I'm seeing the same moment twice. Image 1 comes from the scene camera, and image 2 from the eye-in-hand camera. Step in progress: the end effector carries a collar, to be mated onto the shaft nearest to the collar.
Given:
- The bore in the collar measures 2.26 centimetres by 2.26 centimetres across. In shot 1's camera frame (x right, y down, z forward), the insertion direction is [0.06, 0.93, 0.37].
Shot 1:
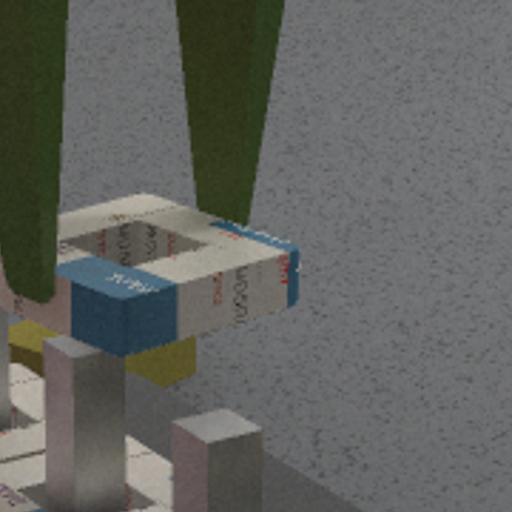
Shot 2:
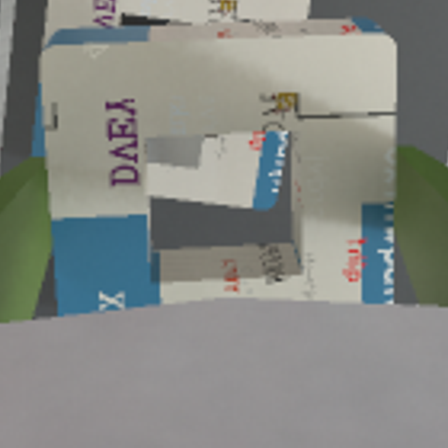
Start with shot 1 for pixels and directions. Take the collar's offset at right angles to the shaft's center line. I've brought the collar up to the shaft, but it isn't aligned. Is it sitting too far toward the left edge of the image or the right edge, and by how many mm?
The right edge, 10.5 mm
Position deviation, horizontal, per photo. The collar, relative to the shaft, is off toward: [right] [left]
Right
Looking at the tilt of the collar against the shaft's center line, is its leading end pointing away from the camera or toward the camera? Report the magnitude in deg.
1° toward
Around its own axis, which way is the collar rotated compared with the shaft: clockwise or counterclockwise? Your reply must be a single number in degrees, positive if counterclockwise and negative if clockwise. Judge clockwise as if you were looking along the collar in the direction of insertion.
10
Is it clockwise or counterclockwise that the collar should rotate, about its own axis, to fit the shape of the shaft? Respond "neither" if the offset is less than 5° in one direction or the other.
Clockwise
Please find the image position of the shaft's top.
(83, 342)
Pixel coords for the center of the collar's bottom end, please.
(132, 299)
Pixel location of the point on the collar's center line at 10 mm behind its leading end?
(133, 254)
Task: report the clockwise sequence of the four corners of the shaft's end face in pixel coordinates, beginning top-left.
(43, 339), (94, 328), (124, 346), (72, 358)
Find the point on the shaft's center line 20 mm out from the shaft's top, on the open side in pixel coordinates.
(82, 254)
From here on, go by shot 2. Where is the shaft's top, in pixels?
(165, 127)
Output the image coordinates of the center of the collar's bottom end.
(220, 179)
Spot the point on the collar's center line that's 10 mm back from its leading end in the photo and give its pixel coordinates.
(223, 201)
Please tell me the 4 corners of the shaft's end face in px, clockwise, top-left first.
(131, 84), (209, 95), (198, 169), (122, 159)
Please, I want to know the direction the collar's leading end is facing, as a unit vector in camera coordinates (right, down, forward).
[-0.08, -0.25, 0.96]
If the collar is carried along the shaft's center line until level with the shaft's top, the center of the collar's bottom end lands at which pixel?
(218, 161)
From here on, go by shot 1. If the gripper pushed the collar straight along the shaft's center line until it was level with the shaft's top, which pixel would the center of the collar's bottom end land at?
(133, 340)
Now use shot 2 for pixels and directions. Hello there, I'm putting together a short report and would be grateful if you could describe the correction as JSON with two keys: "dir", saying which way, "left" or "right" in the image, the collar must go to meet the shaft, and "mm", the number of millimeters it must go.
{"dir": "left", "mm": 8.7}
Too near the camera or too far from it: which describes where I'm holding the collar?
Too far from it.
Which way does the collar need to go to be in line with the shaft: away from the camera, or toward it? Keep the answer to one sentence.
It needs to go toward the camera.
